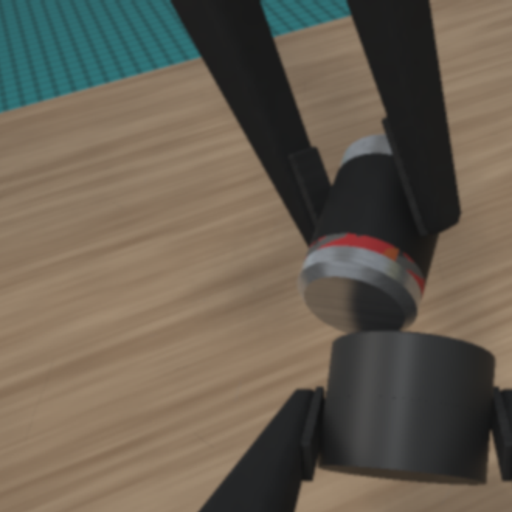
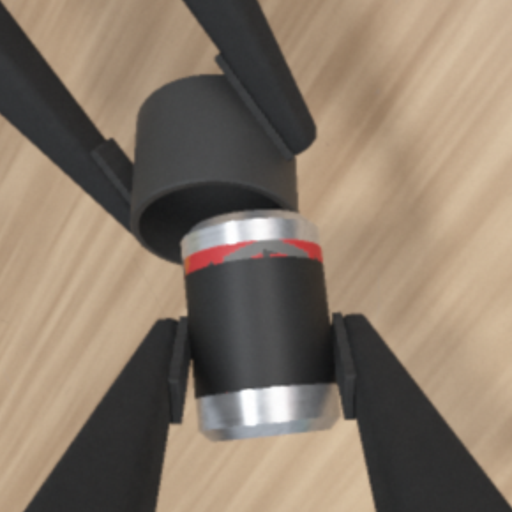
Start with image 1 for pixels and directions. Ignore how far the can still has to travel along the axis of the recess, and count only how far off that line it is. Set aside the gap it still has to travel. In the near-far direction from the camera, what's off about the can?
It's too near the camera.
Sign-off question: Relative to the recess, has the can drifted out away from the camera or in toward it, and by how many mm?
In toward the camera, 3 mm
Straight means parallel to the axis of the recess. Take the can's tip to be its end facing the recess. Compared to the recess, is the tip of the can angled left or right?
Left.
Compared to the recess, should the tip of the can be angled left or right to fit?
Right.
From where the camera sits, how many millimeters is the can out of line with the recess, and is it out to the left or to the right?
12 mm, to the left
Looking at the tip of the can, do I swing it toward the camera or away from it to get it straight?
Away
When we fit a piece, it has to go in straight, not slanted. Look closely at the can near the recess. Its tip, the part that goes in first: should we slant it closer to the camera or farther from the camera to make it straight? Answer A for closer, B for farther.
B
